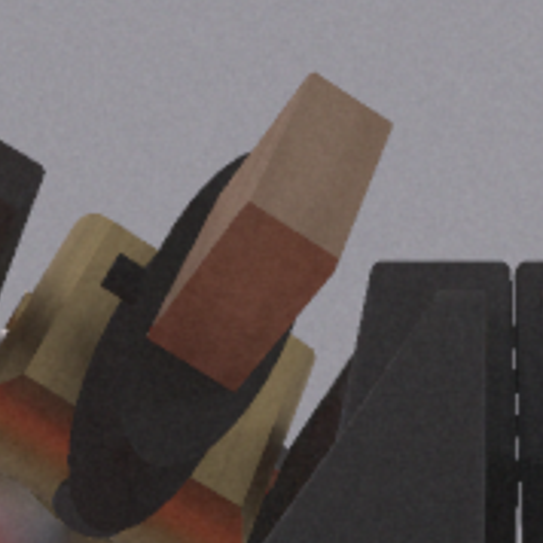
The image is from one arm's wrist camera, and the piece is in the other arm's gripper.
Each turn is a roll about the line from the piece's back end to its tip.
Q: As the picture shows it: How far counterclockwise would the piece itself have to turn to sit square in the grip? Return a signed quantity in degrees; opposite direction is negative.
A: -4
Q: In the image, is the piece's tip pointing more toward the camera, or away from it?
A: toward
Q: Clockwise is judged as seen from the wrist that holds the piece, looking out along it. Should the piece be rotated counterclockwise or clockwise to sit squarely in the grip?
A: counterclockwise
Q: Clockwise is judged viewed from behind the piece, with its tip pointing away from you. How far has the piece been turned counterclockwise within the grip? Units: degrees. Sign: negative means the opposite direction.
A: -4
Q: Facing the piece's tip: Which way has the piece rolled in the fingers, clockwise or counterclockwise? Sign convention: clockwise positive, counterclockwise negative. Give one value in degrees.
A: -4
